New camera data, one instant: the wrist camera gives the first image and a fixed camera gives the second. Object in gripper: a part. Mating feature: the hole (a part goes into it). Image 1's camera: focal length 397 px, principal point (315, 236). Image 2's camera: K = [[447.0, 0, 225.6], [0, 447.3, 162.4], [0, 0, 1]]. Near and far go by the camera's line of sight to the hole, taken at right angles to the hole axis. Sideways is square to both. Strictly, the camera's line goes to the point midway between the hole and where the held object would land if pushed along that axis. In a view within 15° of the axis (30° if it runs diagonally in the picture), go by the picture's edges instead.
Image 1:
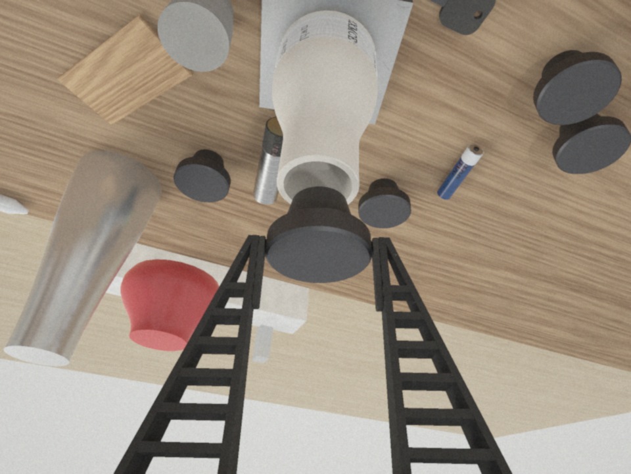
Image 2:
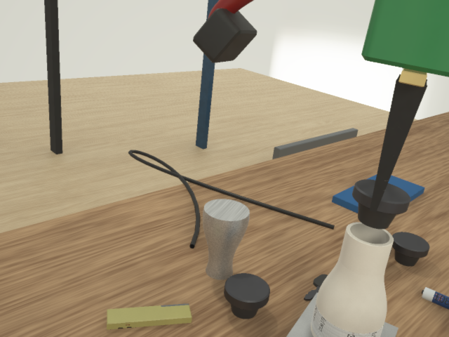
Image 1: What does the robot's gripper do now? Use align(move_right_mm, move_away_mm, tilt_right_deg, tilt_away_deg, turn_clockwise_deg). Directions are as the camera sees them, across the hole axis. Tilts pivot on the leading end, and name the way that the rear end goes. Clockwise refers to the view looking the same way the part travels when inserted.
align(-1.1, -0.1, -2, -2, 0)
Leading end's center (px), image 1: (319, 204)
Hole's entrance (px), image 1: (317, 186)
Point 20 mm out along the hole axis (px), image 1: (314, 227)
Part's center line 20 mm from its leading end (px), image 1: (318, 249)
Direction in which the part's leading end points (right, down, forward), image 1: [0.02, -0.83, 0.56]
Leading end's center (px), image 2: (373, 221)
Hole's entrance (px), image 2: (369, 233)
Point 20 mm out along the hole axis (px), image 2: (376, 208)
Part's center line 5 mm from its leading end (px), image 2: (375, 215)
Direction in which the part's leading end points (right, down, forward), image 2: [-0.15, 0.92, 0.35]
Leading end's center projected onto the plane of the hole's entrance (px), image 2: (370, 232)
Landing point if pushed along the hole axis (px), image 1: (320, 187)

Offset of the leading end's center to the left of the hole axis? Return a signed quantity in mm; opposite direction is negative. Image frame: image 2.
-0.2

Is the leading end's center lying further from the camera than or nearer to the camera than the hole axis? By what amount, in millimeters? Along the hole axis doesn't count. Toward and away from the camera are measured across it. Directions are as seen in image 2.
Further, 1.1 mm

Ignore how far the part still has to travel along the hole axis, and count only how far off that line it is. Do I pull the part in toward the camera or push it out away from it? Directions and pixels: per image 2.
Pull it in toward the camera, 1.1 mm.
